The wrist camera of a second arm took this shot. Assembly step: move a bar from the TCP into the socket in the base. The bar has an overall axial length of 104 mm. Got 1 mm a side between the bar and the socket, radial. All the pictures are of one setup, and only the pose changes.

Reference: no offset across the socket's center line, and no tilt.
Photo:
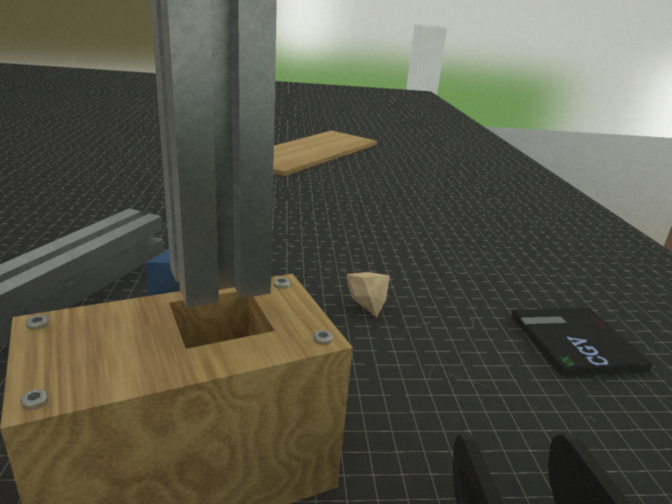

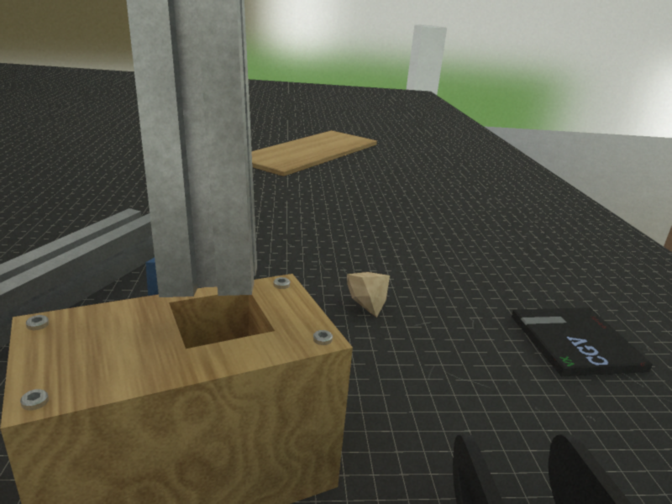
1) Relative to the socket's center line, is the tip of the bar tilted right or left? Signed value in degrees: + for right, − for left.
2
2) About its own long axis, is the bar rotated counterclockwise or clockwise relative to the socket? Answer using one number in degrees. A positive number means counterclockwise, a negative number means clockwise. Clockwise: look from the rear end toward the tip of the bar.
-21
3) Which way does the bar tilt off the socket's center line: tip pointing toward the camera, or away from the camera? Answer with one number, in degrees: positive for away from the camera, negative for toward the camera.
-10
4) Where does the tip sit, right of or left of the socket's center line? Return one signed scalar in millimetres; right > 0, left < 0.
-1.7
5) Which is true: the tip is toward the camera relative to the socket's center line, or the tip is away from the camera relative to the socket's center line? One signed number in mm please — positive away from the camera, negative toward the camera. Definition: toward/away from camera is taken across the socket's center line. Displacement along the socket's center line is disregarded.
-5.2
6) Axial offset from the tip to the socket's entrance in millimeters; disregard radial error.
13.4 mm

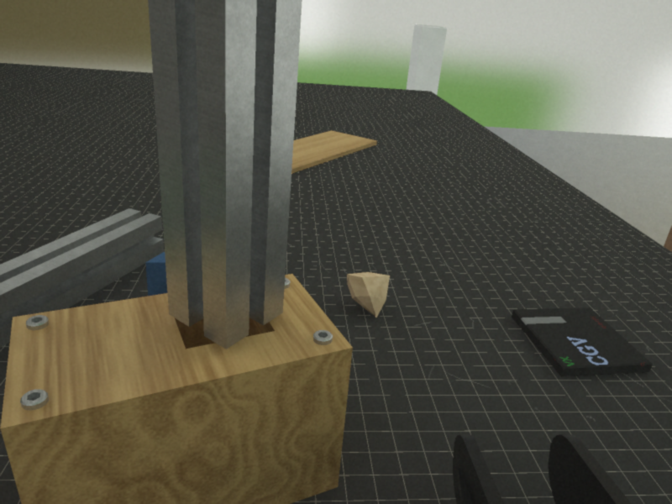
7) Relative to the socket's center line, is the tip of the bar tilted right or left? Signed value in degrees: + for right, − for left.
-1
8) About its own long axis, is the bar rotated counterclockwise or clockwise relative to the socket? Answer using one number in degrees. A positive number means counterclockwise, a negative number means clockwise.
29
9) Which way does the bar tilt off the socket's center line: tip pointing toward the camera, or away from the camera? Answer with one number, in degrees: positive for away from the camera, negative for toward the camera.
3
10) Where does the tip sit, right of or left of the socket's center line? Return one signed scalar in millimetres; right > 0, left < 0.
1.7
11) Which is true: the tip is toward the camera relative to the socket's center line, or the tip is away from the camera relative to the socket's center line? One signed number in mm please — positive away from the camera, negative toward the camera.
-1.8
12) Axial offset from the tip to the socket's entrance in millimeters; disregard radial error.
1.9 mm

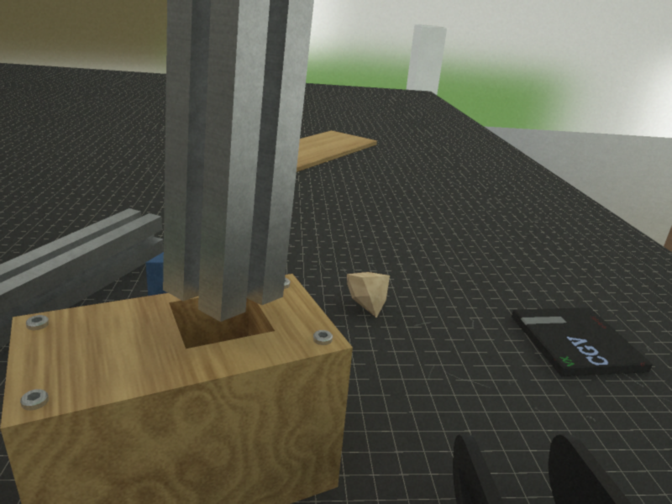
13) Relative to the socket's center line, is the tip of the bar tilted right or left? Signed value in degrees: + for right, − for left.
-4
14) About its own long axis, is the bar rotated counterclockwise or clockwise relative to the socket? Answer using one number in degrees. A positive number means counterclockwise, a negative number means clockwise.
27
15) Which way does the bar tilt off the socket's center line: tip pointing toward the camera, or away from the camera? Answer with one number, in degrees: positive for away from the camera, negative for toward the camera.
-5
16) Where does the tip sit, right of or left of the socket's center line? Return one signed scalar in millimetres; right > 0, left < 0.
1.1
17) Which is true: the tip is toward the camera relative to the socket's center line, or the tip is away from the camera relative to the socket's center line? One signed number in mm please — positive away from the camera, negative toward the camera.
-5.6
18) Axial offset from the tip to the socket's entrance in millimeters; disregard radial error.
10.0 mm

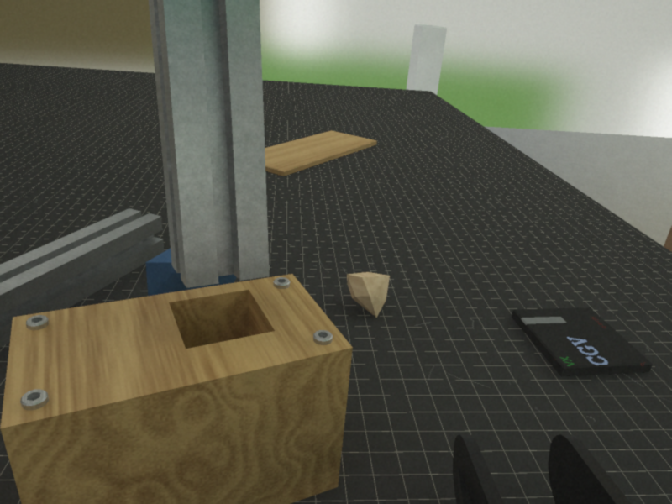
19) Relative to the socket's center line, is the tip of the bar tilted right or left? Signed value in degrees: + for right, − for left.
2
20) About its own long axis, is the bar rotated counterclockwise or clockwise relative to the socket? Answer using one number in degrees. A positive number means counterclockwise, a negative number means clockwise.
0
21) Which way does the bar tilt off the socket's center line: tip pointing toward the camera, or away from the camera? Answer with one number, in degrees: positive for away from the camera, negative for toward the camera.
-11
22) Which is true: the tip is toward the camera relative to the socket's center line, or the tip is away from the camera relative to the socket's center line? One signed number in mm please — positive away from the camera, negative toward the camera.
4.1
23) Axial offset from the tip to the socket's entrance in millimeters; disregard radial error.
11.1 mm
